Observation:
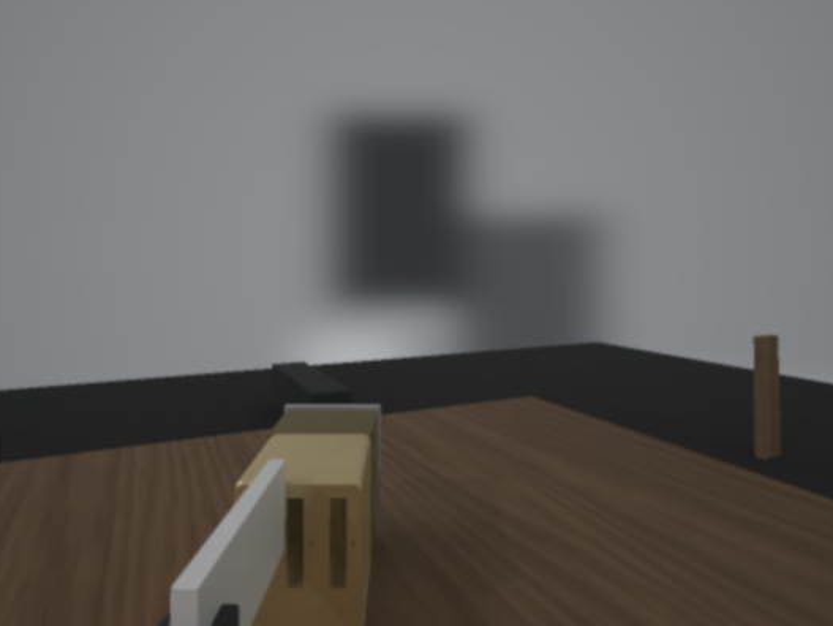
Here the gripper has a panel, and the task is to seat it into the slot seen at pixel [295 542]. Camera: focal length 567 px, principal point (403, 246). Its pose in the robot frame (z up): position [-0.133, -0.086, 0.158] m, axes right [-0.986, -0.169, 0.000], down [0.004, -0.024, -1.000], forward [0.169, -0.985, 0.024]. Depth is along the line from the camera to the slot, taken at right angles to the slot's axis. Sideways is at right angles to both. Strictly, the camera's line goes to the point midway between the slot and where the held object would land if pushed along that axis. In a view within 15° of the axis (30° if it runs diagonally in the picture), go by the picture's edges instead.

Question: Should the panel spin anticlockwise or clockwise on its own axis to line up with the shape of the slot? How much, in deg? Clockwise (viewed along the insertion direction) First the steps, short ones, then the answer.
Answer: Across its tip, its midline runs from (269, 504) to (285, 504)
Matched to the slot, that would run from (269, 504) to (285, 504)
So it's rolled about 0°
Answer: 0°
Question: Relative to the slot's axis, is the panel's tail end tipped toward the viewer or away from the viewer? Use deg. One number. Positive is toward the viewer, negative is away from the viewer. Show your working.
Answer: Tip at (277, 504)
50 mm back along its center line: (239, 569)
If it were straight, that would be at (239, 576)
The difference has a component of 6.5 px toward the viewer
At about 3.41 px/mm, that's 6.5 / 3.41 = 1.9 mm
Its tail end leans asin(1.9 / 50) = 2° that way, so its tip points away from the viewer
Answer: 2
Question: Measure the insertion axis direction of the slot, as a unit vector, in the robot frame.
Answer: [0.17, -0.99, 0.00]
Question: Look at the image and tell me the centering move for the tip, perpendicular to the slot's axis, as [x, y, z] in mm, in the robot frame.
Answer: [-6.5, -1.1, -15.6]
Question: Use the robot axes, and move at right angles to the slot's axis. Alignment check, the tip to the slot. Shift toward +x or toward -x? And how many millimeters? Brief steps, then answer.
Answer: Move to the right ≈ 12.4 mm, along [-0.90, -0.15, -0.41]
Move away from the viewer ≈ 11.6 mm, along [0.40, 0.07, -0.91]
x: 12.4 × -0.9 + 11.6 × 0.4 = -6.5 mm
Answer: -x, 6.5 mm
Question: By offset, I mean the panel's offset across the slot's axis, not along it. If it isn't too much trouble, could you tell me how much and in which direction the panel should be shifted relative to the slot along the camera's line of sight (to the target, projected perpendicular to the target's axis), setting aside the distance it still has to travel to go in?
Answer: 11.6 mm away from the camera
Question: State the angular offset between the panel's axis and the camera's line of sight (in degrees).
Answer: 24°
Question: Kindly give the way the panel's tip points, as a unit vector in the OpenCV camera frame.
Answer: [0.00, 0.07, 1.00]
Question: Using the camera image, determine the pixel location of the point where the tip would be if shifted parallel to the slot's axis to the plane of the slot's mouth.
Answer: (278, 502)
